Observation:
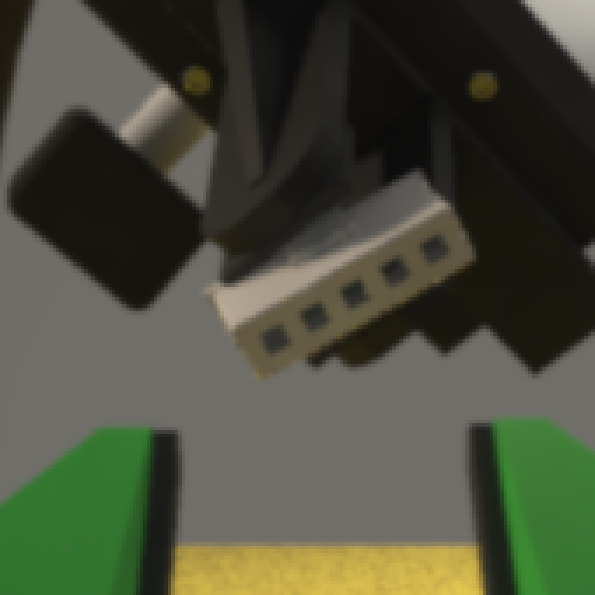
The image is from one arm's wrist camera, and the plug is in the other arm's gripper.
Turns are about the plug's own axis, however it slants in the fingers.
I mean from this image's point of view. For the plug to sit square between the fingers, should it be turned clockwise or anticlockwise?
Anticlockwise
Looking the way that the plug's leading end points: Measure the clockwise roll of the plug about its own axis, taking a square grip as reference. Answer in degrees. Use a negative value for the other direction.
-16.7
